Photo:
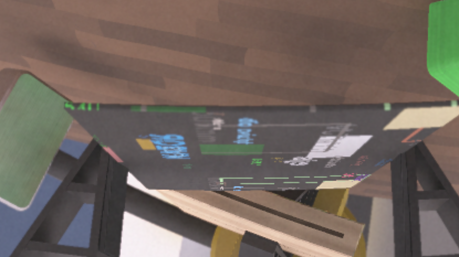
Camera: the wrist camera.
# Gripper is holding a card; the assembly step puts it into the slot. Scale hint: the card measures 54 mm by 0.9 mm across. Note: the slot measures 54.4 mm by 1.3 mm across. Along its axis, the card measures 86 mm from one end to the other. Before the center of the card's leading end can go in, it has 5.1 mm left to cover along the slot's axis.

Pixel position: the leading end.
(249, 188)
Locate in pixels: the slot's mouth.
(248, 202)
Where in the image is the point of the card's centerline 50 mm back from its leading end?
(258, 157)
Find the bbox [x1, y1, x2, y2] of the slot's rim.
[162, 167, 341, 237]
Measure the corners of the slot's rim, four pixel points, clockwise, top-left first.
(164, 167), (341, 232), (339, 237), (162, 171)
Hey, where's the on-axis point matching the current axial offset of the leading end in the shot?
(246, 199)
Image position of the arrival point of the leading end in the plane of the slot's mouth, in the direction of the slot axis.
(251, 192)
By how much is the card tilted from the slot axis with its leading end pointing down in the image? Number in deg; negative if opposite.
-5
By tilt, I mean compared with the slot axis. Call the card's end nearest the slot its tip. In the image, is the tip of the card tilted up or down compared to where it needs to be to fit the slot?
up
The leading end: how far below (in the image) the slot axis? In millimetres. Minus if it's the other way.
-2.8
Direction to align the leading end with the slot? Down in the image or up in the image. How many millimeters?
Down, 2.8 mm
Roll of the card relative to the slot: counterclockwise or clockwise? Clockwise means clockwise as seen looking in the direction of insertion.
Counterclockwise
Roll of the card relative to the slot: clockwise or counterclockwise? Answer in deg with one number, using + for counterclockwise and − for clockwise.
23
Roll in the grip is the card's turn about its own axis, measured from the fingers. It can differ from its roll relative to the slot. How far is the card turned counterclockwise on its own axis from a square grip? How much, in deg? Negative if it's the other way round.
2
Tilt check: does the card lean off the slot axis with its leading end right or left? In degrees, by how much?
Left, 9 degrees
